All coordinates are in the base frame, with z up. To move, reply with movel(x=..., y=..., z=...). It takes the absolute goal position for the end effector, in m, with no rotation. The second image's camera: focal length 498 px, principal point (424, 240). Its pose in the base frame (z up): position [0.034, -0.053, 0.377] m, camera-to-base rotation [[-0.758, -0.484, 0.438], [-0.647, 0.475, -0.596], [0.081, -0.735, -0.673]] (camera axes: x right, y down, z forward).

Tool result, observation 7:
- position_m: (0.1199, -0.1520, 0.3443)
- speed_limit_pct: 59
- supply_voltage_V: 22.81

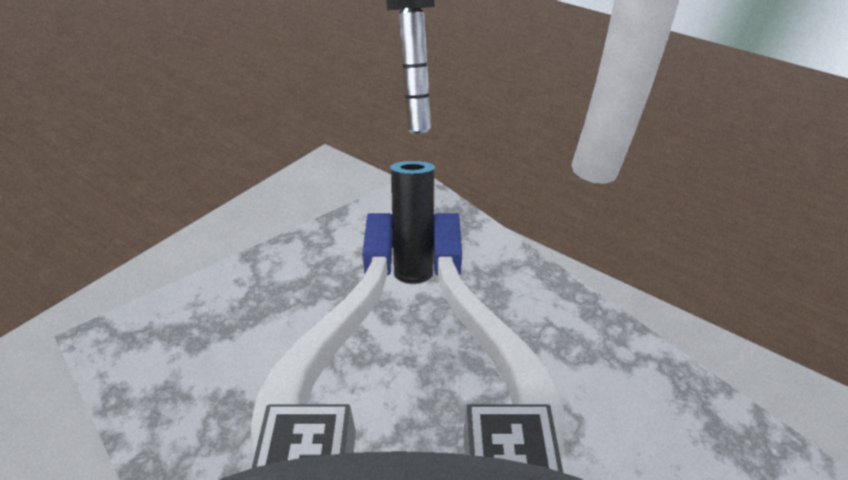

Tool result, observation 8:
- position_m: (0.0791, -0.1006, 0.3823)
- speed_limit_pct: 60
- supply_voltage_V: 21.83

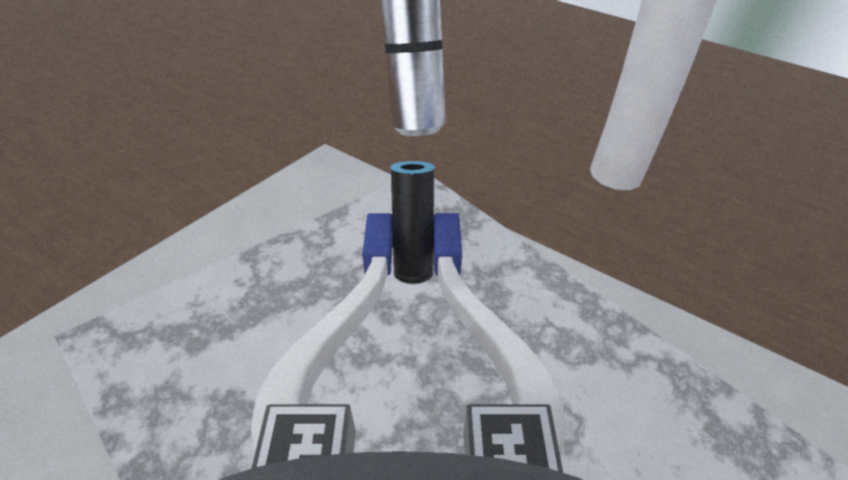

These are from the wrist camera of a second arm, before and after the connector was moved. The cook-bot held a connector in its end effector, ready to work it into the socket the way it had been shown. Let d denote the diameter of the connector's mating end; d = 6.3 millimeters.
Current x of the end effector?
0.0791 m
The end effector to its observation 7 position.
movel(x=0.1199, y=-0.1520, z=0.3443)
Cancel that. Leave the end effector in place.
movel(x=0.0791, y=-0.1006, z=0.3823)
